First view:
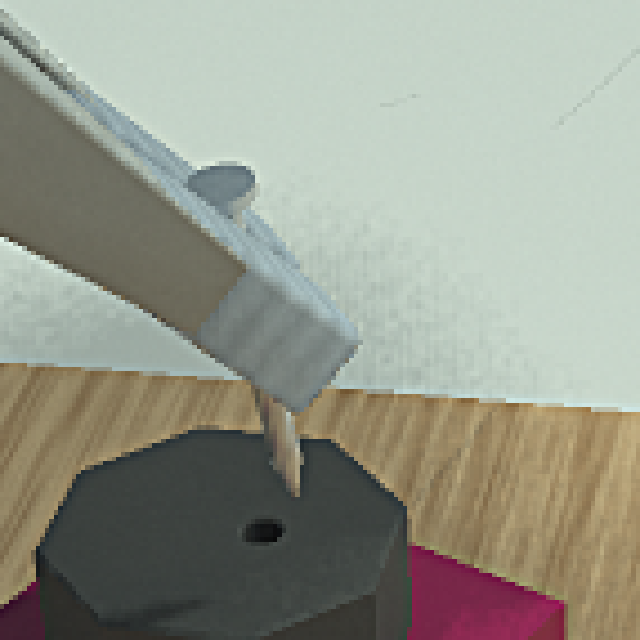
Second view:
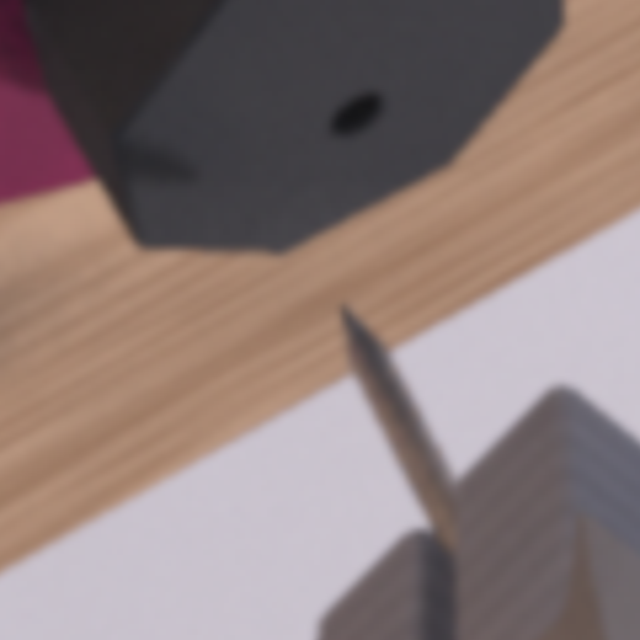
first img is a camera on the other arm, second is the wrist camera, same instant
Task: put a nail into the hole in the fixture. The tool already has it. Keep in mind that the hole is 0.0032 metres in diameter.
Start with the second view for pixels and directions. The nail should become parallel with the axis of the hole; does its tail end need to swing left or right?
right
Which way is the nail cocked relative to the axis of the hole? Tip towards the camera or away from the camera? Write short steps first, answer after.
If it were straight, the nail would be seen about 63° from end-on
It's seen about 56° from end-on
Its tail end leans 63 - 56 = 7° towards the camera, so its tip points away from the camera
So: away
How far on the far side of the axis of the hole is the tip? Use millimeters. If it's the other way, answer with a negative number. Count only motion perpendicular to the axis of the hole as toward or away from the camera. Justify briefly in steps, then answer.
The second view: tip at (342, 306), hole at (357, 115)
The first view: tip at (295, 496), hole at (261, 530)
Let g be the gap along the axis, d the offset away from the second view's camera, and s the offset to the right in the second view
s ≈ -6.2 mm
In the second view it looks 7.8 mm out along the axis: 0.87 g + 0.5 d + 0.01 s = 7.8
In the first view it looks 2.7 mm across the axis (right is positive): 1.0 d + 0.08 s = 2.7
Solving: g = 7.2 mm, d = 3.2 mm
So: +3.2
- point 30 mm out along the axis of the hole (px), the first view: (232, 173)
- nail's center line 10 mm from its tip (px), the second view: (418, 453)
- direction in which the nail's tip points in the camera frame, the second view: [-0.41, -0.58, 0.71]
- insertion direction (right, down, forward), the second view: [-0.50, -0.62, 0.60]
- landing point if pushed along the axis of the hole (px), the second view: (278, 204)
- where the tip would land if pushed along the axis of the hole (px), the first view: (301, 577)
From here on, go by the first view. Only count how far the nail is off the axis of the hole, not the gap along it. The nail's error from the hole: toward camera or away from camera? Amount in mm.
Toward camera, 6.4 mm.
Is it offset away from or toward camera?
Toward
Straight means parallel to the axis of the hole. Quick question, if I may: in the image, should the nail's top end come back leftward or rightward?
It should come back 8° rightward.
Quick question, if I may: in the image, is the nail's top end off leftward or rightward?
It is off 8° leftward.
